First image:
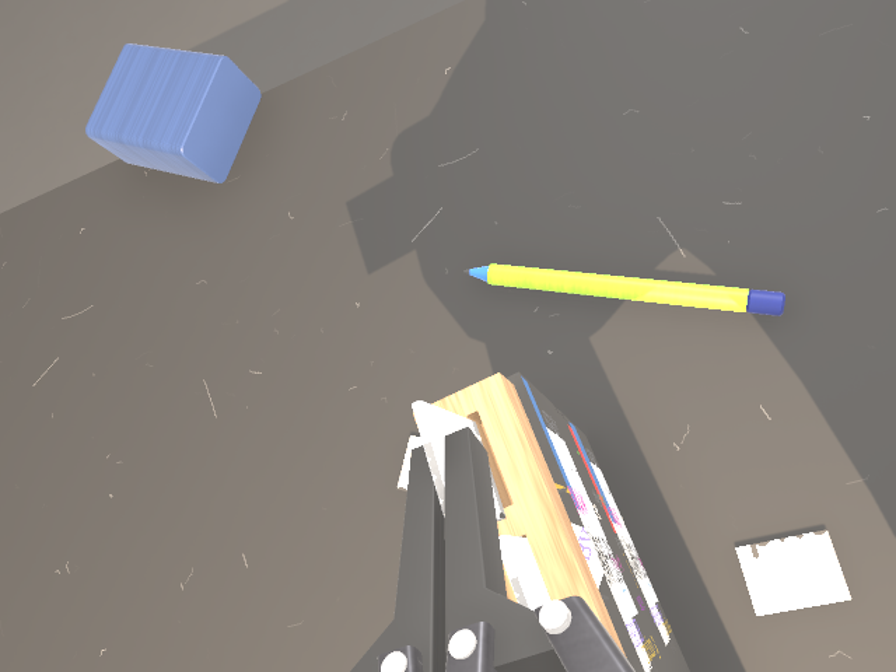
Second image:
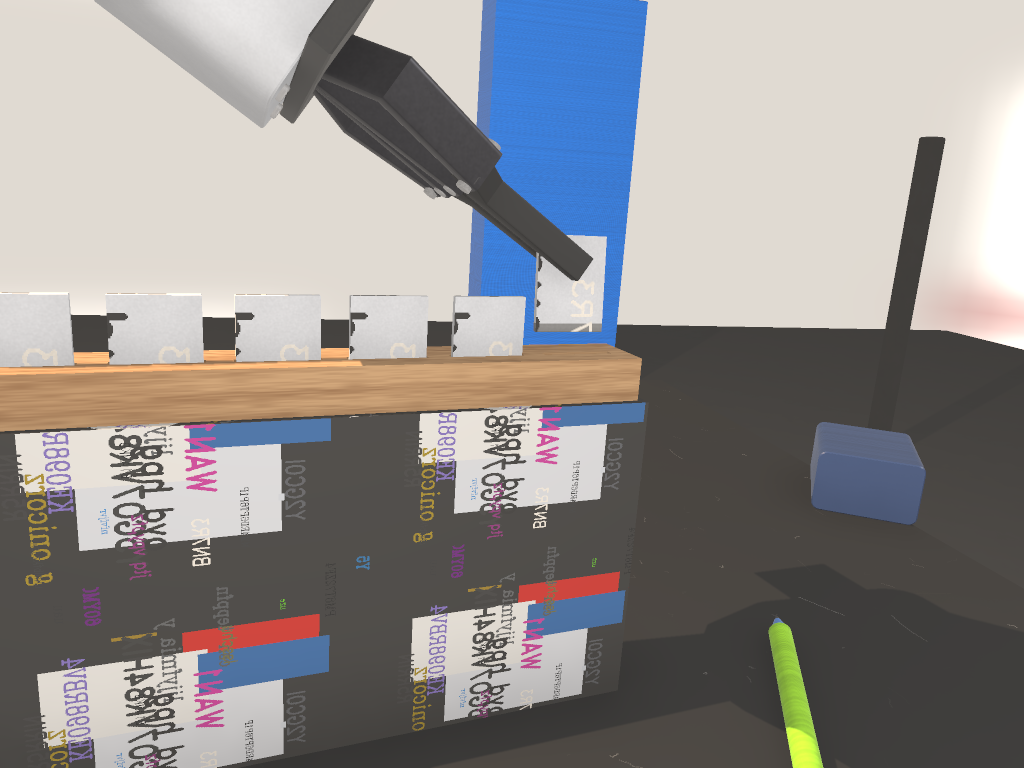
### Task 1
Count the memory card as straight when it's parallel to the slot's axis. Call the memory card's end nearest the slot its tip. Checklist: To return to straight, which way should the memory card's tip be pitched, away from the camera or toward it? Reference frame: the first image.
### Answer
The tip should be pitched 3° away from the camera.
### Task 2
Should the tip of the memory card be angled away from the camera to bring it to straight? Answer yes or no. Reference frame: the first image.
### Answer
yes
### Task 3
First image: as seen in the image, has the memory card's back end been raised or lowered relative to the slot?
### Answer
it's been lowered.
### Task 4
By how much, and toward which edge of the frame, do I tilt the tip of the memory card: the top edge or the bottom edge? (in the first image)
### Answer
3° toward the bottom edge
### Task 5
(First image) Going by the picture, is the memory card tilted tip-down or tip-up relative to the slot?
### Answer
tip-up
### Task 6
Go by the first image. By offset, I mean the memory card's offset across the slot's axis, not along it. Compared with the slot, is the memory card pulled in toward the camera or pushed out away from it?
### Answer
Pulled in
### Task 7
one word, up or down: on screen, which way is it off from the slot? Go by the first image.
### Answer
down
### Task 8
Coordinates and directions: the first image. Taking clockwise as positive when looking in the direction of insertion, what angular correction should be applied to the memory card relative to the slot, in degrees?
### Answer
-3°
